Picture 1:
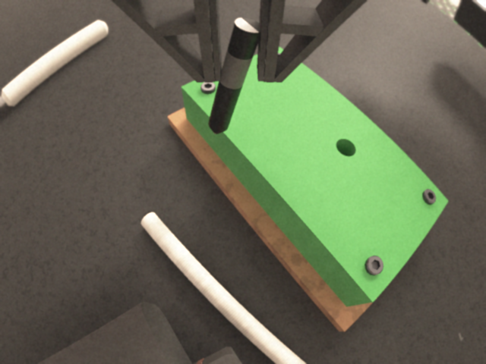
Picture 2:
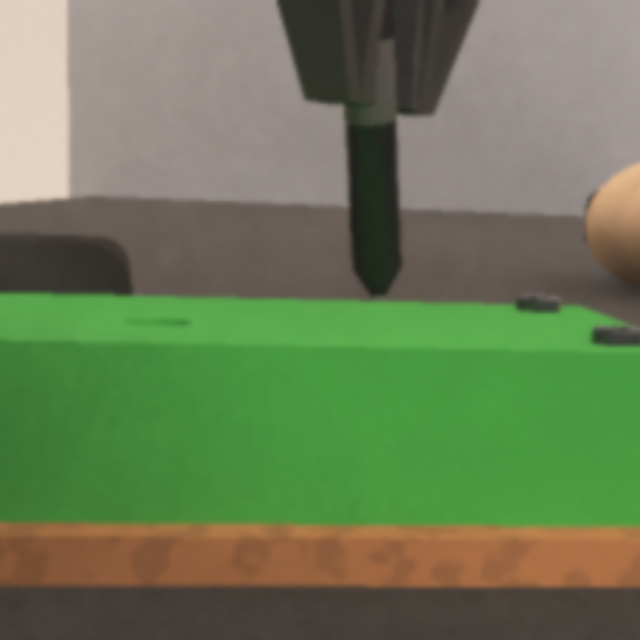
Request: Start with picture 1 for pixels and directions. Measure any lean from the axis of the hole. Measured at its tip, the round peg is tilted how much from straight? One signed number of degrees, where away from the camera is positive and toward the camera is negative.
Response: -4.2°

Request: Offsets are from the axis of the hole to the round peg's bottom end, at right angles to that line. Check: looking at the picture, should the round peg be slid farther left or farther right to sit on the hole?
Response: Farther right

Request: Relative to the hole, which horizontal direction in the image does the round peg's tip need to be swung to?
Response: Right
